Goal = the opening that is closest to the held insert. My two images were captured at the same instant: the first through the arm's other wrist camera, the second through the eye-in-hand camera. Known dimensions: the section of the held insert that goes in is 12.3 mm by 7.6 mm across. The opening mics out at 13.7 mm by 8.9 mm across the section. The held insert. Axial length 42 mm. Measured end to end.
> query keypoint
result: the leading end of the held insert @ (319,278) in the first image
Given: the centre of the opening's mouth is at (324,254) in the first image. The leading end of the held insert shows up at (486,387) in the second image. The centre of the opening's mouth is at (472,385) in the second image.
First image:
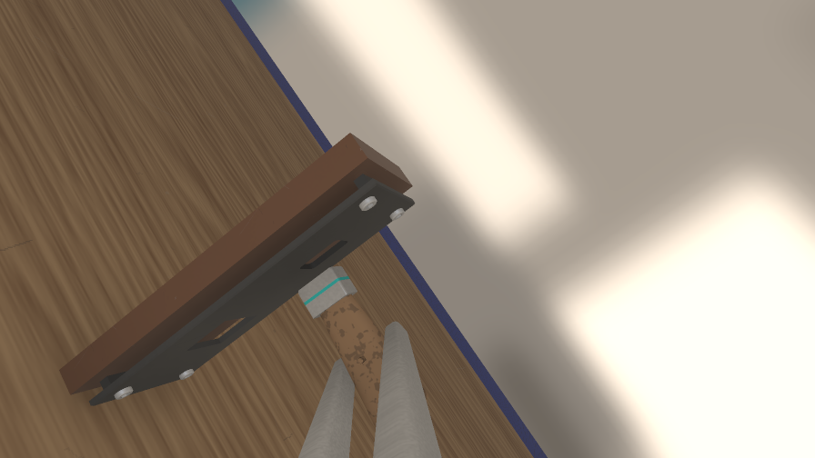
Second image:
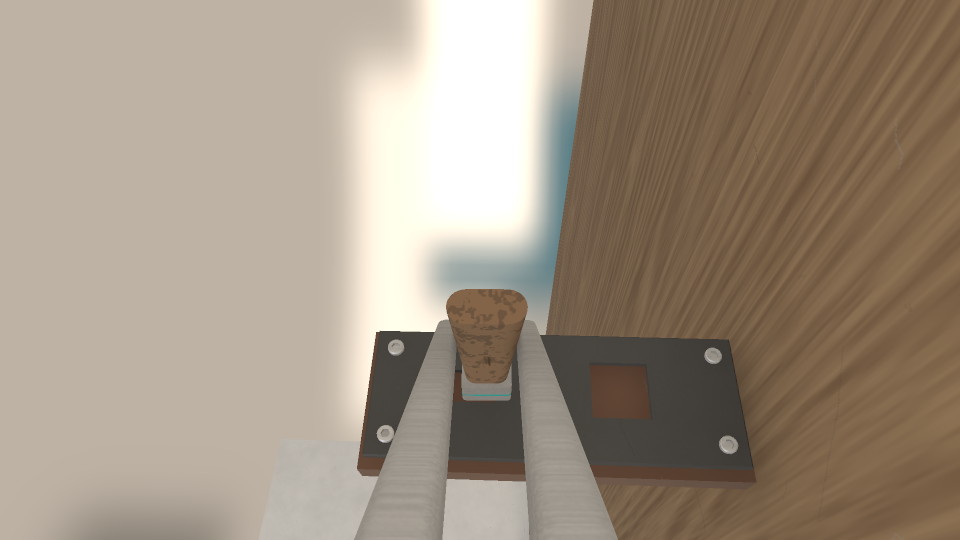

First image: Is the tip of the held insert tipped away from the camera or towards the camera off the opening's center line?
Towards

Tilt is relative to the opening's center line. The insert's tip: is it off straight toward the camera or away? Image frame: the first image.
Toward, by 2°.

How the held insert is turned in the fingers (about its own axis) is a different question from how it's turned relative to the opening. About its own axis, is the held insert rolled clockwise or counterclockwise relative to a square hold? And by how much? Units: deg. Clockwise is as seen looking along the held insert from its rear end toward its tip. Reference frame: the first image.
0°

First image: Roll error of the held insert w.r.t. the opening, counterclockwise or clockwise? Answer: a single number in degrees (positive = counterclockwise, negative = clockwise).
2

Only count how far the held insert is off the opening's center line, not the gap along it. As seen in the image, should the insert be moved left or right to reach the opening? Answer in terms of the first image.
Right

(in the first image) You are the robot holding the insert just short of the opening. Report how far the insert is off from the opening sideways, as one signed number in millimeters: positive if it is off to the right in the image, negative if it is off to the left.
-4.5 mm
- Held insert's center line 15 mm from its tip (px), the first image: (348,325)
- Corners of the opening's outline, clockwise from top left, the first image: (298,269), (336,239), (349,241), (313,269)
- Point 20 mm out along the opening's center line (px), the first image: (362,315)
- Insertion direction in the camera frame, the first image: [-0.55, -0.80, 0.22]
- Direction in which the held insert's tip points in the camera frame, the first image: [-0.55, -0.81, 0.19]
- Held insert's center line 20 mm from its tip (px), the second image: (486,353)
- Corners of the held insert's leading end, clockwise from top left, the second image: (464,374), (508,374), (509,400), (463,400)
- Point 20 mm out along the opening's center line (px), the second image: (469,355)
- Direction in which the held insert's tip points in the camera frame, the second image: [0.01, 0.55, 0.83]
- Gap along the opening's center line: 5.2 mm
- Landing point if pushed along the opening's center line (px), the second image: (486,394)
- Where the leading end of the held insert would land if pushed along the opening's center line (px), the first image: (309,263)
